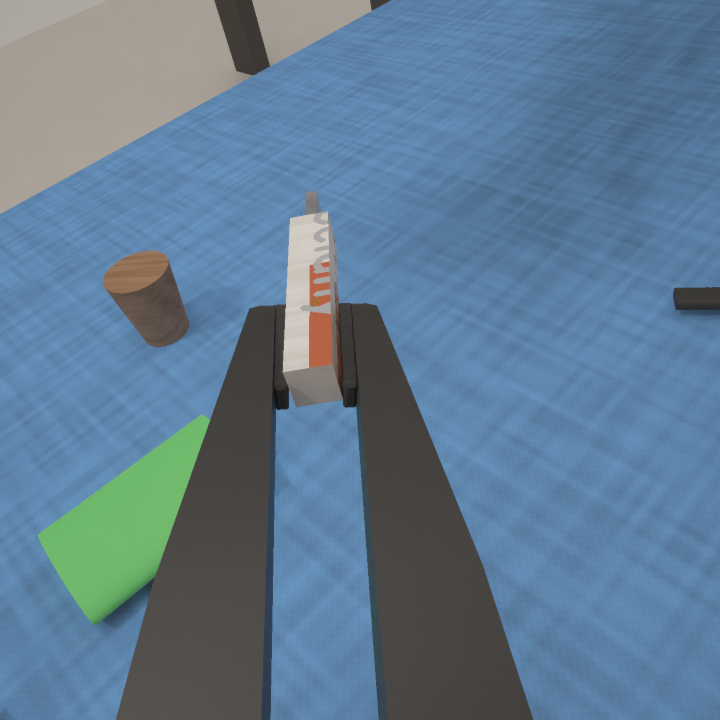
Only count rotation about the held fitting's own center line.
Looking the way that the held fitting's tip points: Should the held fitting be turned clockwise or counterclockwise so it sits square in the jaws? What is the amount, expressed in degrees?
clockwise, 12.0°
